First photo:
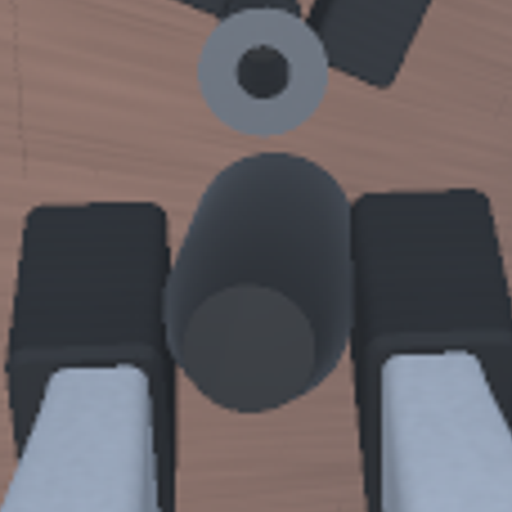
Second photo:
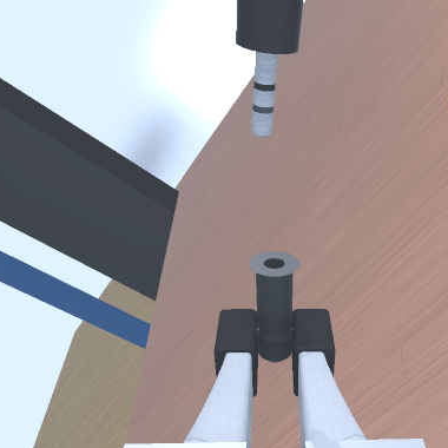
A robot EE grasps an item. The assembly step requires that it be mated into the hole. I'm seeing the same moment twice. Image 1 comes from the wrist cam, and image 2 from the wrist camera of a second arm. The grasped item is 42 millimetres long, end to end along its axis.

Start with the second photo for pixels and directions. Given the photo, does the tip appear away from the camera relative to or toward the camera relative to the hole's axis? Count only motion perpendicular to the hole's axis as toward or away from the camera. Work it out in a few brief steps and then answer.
The second photo: tip at (261,135), hole at (274,263)
The first photo: tip at (283,189), hole at (263,72)
Let g be the gap along the axis, d the offset away from the second photo's camera, and s the offset to the right in the second photo
s ≈ -2.1 mm
In the second photo it looks 22.2 mm out along the axis: 0.88 g + 0.48 d + 0.01 s = 22.2
In the first photo it looks 8.0 mm out along the axis: 0.22 g + 0.88 d - 0.43 s = 8.0
Solving: g = 24.1 mm, d = 2.0 mm
Answer: away
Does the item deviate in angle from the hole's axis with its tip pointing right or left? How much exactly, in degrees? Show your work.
Tip at (261,135)
10 mm back along its center line: (265,73)
If it were straight, that would be at (259,71)
The difference has a component of 5.6 px right
At about 6.15 px/mm, that's 5.6 / 6.15 = 0.9 mm
Its rear end leans asin(0.9 / 10) = 5° that way, so its tip points left
Answer: left, 5 degrees
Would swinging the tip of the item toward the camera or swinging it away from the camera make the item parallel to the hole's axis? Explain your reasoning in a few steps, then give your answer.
Tip at (261,135)
10 mm back along its center line: (265,73)
If it were straight, that would be at (259,71)
The difference has a component of 0.7 px toward the camera
At about 1.32 px/mm, that's 0.7 / 1.32 = 0.5 mm
Its rear end leans asin(0.5 / 10) = 3° that way, so its tip points away from the camera
Answer: toward
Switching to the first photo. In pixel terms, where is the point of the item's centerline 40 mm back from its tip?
(251,340)
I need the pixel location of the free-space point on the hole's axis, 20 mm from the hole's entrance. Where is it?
(267,135)
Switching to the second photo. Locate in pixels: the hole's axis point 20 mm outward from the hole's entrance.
(273,163)
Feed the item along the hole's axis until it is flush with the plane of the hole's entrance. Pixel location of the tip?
(263,258)
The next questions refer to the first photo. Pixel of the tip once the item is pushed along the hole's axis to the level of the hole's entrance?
(276,106)
